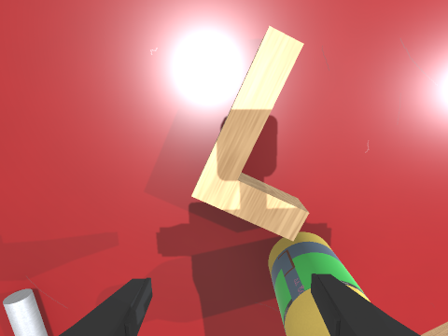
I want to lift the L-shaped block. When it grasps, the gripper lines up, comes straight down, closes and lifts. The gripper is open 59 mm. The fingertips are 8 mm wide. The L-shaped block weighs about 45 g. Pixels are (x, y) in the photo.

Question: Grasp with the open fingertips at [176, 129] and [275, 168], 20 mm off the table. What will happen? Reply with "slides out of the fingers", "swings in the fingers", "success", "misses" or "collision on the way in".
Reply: success
